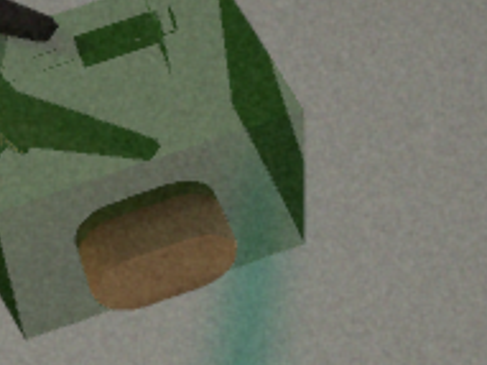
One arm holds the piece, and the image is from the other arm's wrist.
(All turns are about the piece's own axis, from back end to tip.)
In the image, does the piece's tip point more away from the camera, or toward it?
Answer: toward
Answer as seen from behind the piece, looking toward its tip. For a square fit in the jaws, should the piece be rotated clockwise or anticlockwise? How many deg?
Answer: 18 degrees clockwise
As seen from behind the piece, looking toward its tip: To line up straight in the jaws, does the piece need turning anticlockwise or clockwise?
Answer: clockwise
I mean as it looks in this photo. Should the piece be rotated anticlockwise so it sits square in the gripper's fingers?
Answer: yes
